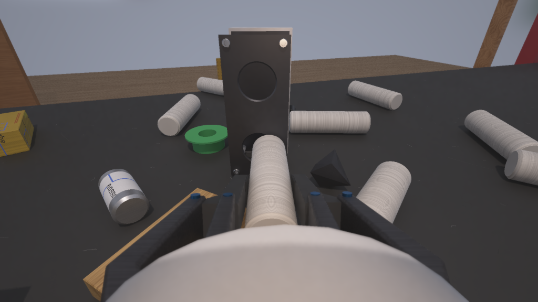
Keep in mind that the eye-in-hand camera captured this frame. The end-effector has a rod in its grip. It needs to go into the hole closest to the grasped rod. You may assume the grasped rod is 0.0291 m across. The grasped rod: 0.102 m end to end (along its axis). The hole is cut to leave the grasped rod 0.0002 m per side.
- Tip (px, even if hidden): (268, 148)
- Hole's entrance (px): (258, 148)
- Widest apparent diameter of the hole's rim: 33 px
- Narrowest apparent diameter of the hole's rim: 28 px
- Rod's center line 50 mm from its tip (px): (269, 180)
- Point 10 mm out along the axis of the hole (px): (257, 154)
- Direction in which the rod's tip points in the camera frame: [-0.01, -0.46, 0.89]
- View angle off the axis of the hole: 29°
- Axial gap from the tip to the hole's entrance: 1 mm
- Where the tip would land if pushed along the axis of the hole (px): (268, 148)

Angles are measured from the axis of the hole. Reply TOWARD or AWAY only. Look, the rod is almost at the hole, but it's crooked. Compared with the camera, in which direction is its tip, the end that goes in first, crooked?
AWAY

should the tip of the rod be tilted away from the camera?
no

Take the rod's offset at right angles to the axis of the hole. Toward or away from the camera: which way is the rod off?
Toward the camera

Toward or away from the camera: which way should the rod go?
Away from the camera

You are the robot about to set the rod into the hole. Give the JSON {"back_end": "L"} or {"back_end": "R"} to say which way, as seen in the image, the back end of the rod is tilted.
{"back_end": "R"}
